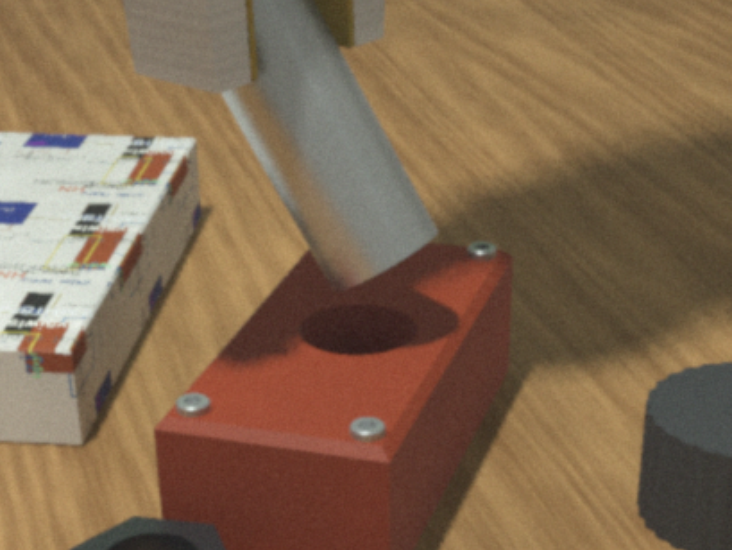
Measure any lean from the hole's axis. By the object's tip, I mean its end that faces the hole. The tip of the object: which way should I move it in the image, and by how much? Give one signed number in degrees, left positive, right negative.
29°
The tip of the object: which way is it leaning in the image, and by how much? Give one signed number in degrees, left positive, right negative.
-29°
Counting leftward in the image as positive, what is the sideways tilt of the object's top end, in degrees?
29°
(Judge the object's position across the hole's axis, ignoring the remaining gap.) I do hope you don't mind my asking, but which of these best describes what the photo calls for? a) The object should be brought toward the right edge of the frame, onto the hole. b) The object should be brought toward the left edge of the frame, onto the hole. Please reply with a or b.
b
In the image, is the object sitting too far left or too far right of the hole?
Right
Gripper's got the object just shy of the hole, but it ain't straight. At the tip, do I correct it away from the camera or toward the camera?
Away
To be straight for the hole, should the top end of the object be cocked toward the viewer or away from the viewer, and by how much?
Toward the viewer, 14°
